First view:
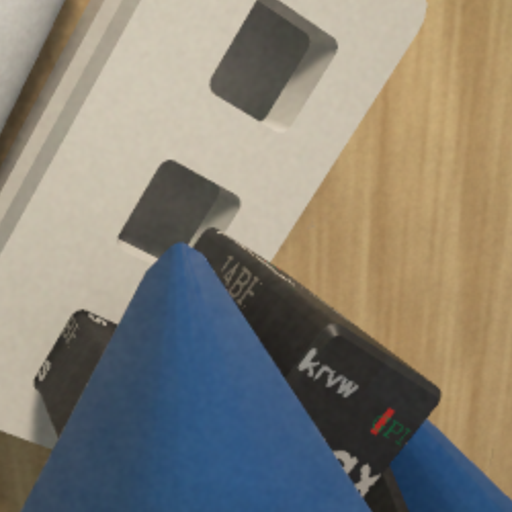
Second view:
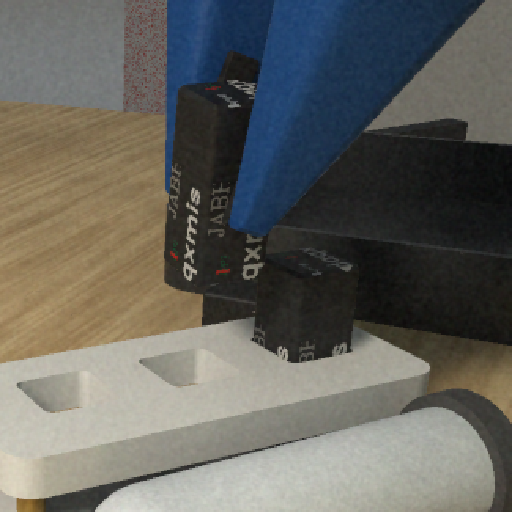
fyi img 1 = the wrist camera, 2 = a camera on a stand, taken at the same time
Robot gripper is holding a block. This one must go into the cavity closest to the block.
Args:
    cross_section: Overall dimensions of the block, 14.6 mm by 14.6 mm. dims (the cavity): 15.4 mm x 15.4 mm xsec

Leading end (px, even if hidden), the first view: [218, 295]
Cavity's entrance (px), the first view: [179, 222]
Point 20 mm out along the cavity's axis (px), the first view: [236, 269]
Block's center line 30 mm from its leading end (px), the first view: [323, 402]
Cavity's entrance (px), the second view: [189, 366]
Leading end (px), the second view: [212, 269]
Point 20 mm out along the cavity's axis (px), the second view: [193, 269]
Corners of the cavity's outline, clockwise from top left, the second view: [135, 359], [202, 346], [245, 374], [175, 388]
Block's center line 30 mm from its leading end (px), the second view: [228, 114]
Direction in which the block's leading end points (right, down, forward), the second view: [-0.01, 0.87, 0.49]
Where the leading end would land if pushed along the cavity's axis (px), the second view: [207, 362]
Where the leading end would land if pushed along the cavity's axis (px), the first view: [166, 246]
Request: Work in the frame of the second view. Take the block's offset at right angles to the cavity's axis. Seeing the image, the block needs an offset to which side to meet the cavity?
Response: The left
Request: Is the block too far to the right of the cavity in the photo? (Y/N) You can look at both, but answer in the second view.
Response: Y
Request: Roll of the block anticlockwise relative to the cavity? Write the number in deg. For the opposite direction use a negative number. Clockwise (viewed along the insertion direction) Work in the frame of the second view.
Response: -4
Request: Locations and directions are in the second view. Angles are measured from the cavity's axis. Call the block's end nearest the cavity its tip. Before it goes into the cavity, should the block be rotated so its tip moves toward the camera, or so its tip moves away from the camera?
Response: It should be rotated so its tip moves toward the camera.
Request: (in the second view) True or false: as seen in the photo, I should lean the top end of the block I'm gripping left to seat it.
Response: True
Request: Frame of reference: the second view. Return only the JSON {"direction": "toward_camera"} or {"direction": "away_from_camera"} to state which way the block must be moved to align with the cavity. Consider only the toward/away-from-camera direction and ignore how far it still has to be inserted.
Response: {"direction": "toward_camera"}
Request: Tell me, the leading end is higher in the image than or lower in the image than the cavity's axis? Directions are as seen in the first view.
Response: Lower
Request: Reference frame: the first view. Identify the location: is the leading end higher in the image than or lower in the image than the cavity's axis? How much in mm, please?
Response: Lower, 4 mm
